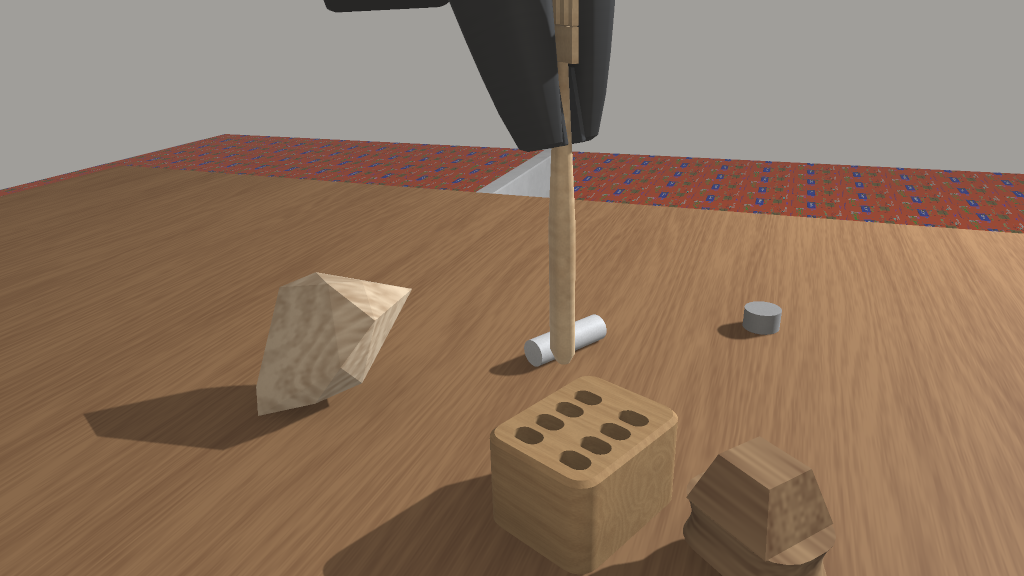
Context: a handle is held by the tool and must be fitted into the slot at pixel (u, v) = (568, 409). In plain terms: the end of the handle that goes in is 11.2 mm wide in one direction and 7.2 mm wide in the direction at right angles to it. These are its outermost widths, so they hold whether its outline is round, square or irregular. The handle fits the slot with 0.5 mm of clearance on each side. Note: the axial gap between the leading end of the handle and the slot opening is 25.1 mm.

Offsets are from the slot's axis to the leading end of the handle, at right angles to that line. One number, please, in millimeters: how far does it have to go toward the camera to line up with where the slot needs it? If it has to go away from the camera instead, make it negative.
-6.4 mm

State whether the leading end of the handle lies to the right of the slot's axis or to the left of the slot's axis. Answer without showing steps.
Left

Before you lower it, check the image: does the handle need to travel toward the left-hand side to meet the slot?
No

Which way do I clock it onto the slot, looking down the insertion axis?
Counterclockwise

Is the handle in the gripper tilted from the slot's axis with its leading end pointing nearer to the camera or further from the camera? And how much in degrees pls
1° further

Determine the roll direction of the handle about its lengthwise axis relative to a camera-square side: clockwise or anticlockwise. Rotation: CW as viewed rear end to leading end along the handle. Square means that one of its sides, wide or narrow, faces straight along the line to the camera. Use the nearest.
Anticlockwise

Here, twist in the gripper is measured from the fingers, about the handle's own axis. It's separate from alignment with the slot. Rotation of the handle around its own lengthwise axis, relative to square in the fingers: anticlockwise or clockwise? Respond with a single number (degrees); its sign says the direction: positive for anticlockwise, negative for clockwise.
-13

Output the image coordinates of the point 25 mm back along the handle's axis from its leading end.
(562, 297)

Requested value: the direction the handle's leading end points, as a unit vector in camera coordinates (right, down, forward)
[0.04, 0.91, 0.41]

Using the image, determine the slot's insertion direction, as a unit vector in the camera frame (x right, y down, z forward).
[0.03, 0.92, 0.39]

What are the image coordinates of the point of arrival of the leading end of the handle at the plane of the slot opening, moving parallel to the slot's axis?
(562, 418)

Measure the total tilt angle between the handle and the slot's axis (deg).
1
